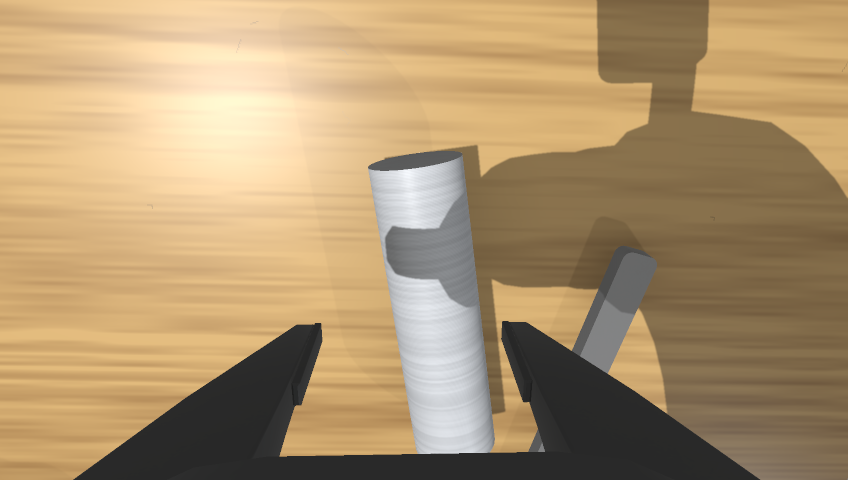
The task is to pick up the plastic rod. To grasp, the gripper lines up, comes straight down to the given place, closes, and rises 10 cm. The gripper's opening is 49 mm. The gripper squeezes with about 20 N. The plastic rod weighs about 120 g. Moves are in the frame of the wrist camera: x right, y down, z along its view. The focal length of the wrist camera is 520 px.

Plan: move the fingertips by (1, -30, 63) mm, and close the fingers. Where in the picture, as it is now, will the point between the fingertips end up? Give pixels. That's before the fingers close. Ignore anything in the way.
(418, 227)

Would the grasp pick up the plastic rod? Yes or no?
Yes

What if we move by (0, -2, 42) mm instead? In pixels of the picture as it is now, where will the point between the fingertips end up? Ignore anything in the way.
(414, 304)

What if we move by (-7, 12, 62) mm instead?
(397, 332)

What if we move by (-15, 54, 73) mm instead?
(378, 430)

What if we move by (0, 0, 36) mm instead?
(414, 312)
